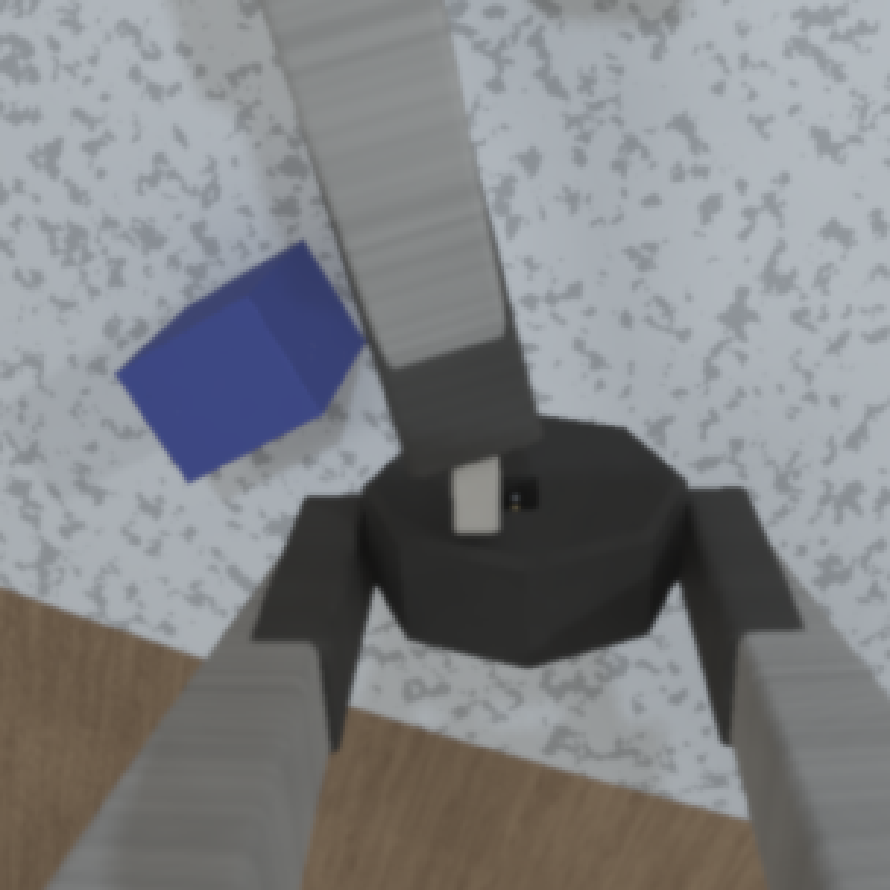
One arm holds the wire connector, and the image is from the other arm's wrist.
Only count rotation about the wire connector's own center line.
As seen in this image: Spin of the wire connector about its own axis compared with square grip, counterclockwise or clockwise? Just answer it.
clockwise
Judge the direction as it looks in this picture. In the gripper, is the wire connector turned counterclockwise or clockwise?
clockwise
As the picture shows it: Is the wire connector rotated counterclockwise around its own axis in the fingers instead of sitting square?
no
